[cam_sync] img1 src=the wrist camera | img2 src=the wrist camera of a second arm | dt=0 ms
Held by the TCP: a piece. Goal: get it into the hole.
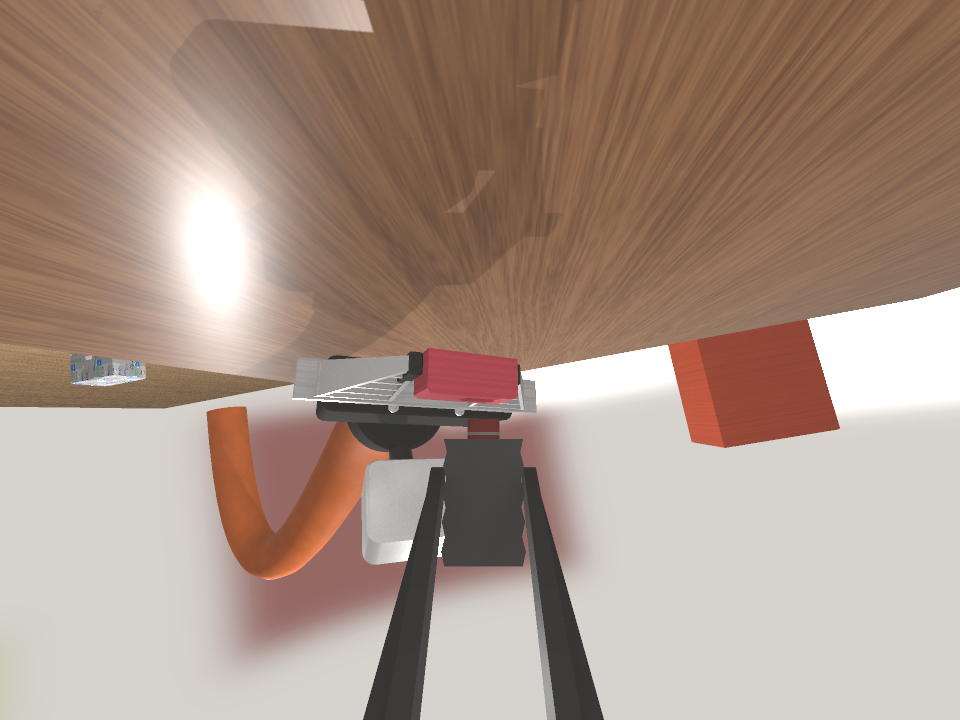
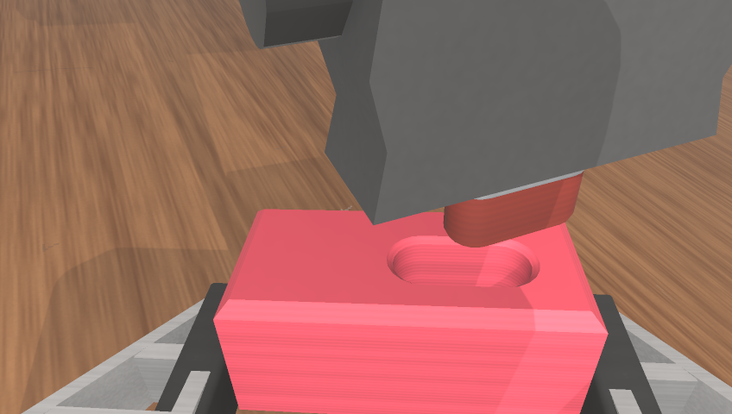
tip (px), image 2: (508, 220)
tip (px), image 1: (483, 419)
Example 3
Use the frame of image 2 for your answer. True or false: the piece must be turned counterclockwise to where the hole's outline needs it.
False
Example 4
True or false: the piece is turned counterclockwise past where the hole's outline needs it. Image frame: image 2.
True
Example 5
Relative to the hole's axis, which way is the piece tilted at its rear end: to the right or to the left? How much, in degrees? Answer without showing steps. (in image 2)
0°
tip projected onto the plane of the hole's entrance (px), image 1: (483, 401)
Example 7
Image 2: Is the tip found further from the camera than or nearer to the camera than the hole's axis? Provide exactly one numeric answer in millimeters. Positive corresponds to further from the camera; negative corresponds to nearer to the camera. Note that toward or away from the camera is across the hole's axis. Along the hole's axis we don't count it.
-1.9
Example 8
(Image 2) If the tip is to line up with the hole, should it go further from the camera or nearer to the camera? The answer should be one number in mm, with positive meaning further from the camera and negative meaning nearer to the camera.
1.9
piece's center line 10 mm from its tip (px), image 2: (525, 119)
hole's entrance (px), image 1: (478, 400)
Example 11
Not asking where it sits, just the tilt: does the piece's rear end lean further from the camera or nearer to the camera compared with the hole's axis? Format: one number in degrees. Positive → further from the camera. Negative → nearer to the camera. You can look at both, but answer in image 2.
0
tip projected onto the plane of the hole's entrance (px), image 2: (499, 278)
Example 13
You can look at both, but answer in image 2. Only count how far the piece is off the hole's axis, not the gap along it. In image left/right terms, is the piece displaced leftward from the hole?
No
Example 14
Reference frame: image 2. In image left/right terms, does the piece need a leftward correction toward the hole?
Yes
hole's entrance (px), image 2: (462, 259)
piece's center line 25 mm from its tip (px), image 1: (483, 484)
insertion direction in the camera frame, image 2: [0.03, 0.81, 0.58]
